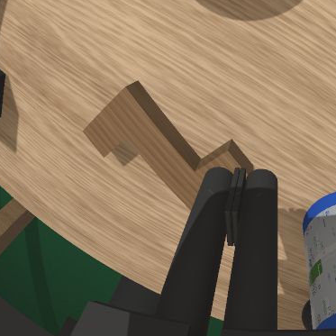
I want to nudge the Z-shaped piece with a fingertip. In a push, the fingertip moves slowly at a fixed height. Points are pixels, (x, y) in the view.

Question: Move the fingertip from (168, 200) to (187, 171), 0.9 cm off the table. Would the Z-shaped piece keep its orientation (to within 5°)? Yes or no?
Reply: No
